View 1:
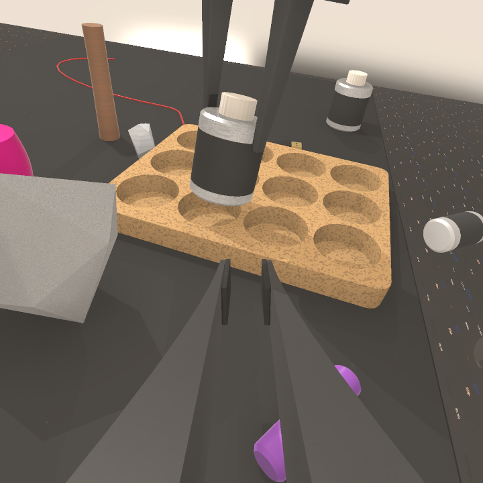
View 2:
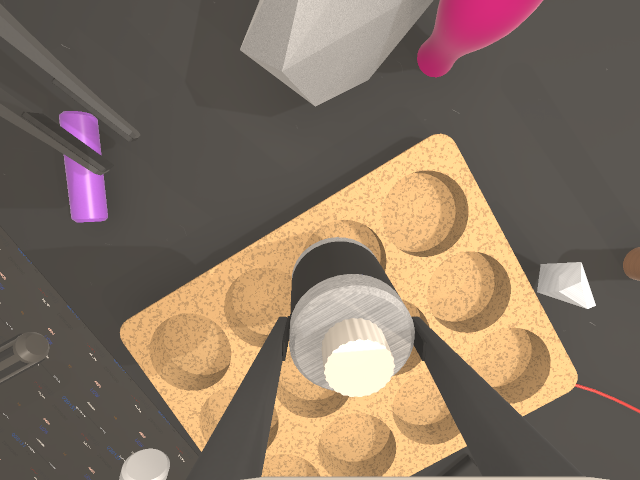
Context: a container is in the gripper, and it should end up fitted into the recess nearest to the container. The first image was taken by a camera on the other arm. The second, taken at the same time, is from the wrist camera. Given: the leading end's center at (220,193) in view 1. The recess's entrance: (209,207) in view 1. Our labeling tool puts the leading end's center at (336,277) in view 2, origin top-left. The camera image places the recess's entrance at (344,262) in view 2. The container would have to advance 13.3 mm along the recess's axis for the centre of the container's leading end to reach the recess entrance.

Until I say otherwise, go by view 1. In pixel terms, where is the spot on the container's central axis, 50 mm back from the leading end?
(234,124)
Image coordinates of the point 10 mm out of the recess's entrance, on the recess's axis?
(210,195)
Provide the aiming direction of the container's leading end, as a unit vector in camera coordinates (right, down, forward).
[-0.21, 0.85, 0.49]
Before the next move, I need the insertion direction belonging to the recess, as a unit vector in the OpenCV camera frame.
[-0.10, 0.75, 0.65]
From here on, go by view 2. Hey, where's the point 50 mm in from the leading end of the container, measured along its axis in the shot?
(351,336)
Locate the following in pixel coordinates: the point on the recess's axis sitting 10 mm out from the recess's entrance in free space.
(345,266)
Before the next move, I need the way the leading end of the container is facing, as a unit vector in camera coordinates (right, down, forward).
[-0.06, -0.33, 0.94]
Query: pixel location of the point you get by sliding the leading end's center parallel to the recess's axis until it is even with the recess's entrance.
(334,271)
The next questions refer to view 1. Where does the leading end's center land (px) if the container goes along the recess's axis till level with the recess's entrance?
(219,207)
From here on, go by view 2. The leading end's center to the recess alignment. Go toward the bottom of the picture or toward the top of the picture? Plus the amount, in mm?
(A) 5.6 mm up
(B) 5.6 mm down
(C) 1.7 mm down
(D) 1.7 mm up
A
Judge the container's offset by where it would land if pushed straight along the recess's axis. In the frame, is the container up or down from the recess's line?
It's down from the line in the frame.
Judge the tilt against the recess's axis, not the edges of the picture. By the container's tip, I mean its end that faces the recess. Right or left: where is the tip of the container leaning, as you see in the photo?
left
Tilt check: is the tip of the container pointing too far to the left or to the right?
left
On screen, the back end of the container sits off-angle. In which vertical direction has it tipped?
Down
